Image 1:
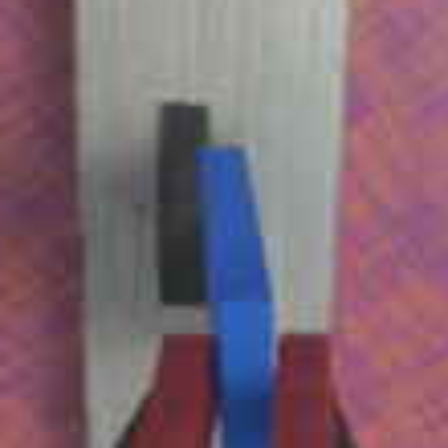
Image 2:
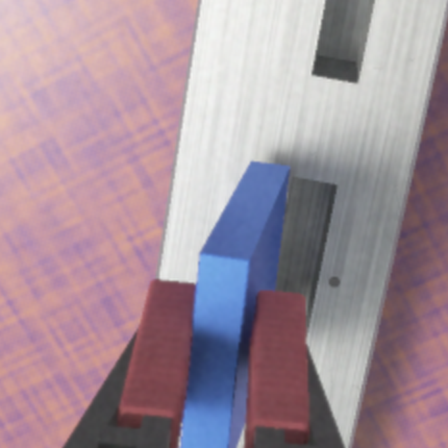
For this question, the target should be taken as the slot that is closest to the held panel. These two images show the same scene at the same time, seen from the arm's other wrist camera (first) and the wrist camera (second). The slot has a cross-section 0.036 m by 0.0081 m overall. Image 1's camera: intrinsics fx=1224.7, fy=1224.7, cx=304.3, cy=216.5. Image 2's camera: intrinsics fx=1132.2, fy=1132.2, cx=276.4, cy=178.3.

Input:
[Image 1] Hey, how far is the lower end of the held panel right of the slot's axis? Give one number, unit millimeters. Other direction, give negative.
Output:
+7.2
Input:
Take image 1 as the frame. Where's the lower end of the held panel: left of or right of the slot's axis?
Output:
right
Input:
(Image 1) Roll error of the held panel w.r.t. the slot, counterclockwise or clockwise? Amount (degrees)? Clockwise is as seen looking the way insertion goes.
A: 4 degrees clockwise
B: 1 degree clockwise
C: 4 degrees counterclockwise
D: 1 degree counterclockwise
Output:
C
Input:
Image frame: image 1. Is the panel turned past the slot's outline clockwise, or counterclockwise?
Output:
counterclockwise
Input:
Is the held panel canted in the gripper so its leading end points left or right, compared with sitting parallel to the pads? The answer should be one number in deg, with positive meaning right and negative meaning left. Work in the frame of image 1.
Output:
-7
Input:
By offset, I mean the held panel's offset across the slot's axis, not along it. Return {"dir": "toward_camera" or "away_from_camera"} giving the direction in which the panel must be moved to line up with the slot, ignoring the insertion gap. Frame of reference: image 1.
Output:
{"dir": "toward_camera"}
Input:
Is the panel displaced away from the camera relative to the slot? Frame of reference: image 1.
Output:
Yes
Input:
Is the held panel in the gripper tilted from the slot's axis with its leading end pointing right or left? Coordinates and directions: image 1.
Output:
left
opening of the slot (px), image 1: [183, 208]
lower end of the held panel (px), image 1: [226, 248]
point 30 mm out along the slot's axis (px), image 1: [173, 304]
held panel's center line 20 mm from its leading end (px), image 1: [235, 314]
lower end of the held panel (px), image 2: [259, 258]
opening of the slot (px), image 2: [296, 274]
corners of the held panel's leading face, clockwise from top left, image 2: [251, 160], [290, 165], [267, 351], [230, 345]
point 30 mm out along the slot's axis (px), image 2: [289, 349]
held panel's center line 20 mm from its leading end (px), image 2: [241, 303]
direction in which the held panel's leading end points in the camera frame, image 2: [0.13, -0.28, 0.95]
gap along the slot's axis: 5.5 mm
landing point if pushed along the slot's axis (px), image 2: [261, 247]
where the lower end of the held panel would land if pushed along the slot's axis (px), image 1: [226, 232]
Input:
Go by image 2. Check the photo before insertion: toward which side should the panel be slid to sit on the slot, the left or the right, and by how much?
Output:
The right, 6.8 mm
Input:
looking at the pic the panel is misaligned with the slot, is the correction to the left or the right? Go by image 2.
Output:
to the right
